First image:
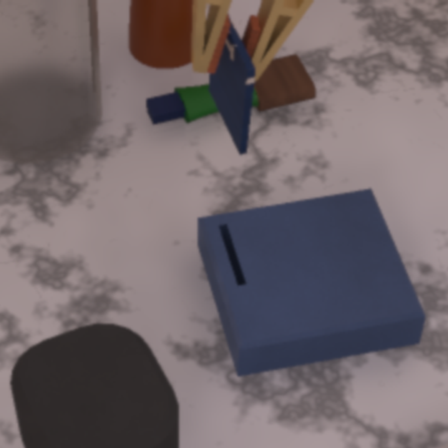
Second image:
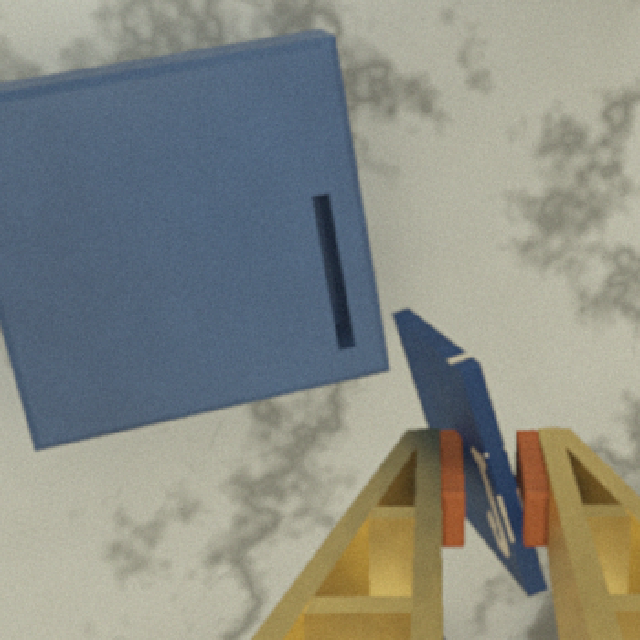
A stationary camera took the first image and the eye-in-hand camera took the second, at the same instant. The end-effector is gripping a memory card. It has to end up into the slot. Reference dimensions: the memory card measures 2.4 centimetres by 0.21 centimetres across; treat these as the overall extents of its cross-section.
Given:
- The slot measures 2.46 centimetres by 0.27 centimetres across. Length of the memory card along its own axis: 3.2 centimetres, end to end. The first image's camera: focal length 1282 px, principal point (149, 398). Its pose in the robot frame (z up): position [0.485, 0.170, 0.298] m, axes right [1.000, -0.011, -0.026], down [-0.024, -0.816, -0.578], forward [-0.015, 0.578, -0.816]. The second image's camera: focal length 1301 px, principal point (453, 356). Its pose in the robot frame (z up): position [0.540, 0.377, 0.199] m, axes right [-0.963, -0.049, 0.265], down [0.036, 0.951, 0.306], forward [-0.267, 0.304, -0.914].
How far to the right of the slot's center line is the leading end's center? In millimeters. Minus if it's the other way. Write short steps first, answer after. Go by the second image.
Leading end at (429, 404), slot at (334, 273)
Gap along the axis ≈ 49.5 mm
Pushed straight in, it lands at (349, 294)
Its miss has a component of 14.4 px right
Scale that way ≈ 6.49 px/mm
Offset = 14.4 / 6.49 = 2.2 mm
So: +2.2
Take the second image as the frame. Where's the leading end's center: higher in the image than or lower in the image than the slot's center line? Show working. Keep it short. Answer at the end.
Leading end at (429, 404), slot at (334, 273)
Gap along the axis ≈ 49.5 mm
Pushed straight in, it lands at (349, 294)
Its miss has a component of 22.3 px toward the bottom of the picture
Scale that way ≈ 6.35 px/mm
Offset = 22.3 / 6.35 = 3.5 mm
So: Lower
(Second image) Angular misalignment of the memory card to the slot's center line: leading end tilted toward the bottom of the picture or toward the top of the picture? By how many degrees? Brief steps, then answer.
Leading end at (429, 404)
30 mm back along its center line: (499, 477)
If it were straight, that would be at (505, 509)
The difference has a component of 32.1 px toward the top of the picture
At about 9.47 px/mm, that's 32.1 / 9.47 = 3.4 mm
Its rear end leans asin(3.4 / 30) = 7° that way, so its leading end points toward the bottom of the picture
So: Down, 7 degrees
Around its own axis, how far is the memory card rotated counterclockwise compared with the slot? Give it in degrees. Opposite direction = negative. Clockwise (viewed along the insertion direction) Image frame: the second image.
+7
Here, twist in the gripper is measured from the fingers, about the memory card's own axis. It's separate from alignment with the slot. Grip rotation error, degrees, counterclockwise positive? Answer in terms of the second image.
+17°
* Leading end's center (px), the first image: (227, 121)
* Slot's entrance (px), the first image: (232, 254)
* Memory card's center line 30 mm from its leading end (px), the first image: (234, 40)
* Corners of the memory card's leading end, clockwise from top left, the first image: (208, 90), (215, 88), (247, 153), (239, 155)
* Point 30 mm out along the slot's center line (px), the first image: (234, 182)
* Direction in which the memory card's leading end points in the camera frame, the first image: [0.00, 0.48, 0.88]
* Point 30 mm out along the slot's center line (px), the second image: (375, 330)
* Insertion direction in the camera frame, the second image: [-0.26, -0.31, 0.91]
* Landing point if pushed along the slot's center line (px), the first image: (223, 246)
